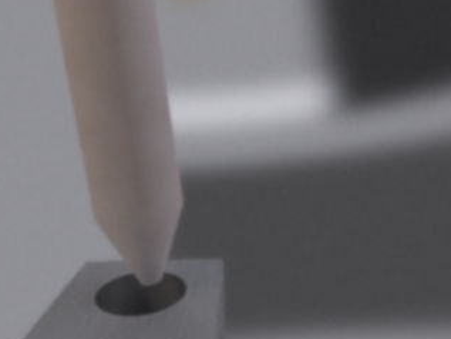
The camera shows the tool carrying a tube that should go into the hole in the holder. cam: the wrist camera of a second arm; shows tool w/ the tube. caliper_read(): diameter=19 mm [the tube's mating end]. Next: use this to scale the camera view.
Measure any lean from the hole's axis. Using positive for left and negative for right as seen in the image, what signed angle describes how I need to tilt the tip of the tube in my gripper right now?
6°
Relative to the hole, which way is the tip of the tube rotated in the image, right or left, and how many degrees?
Right, 6 degrees
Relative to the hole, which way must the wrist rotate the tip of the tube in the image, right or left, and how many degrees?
Left, 6 degrees
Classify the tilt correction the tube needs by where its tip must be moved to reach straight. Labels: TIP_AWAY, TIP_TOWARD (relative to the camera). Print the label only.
TIP_TOWARD
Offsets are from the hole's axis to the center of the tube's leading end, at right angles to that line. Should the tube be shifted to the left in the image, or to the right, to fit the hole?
It should be shifted to the left.
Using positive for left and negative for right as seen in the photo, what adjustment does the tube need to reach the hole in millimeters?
+2.2 mm
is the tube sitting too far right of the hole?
yes
